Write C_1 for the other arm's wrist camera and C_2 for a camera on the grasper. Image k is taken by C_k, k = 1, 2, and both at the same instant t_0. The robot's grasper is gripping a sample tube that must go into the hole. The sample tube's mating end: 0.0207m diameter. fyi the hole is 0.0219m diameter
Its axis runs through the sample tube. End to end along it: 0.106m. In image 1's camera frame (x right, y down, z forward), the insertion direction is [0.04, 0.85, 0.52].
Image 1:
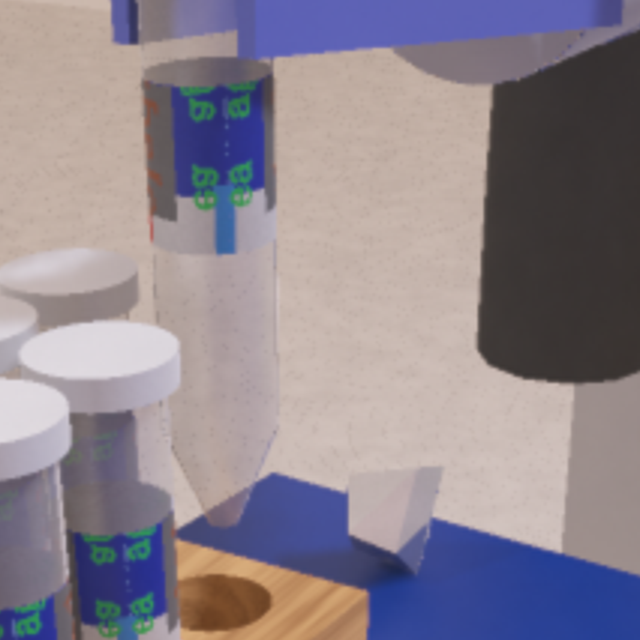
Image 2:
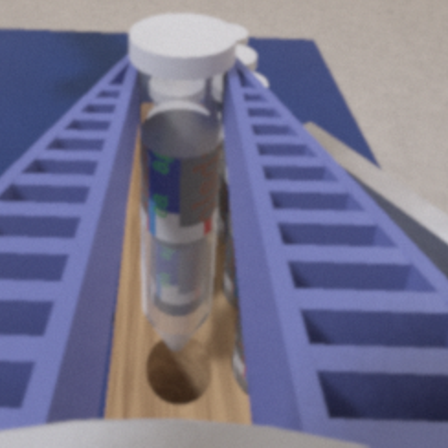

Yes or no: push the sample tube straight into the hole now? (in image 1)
No. Move the sample tube 2.5 mm left and 1.3 mm towards the camera. Then push it straight in.
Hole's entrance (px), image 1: [212, 602]
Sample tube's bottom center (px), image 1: [223, 521]
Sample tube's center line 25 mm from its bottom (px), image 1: [219, 391]
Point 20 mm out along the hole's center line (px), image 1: [209, 504]
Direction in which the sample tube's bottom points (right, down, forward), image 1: [0.04, 0.85, 0.52]
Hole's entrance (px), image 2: [179, 367]
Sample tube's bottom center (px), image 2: [176, 342]
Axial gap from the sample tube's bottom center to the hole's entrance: 16.0 mm
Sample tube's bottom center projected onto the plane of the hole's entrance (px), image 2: [175, 375]
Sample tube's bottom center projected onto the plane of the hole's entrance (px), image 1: [226, 598]
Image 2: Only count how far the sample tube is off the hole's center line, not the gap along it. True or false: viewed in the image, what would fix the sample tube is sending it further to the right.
True
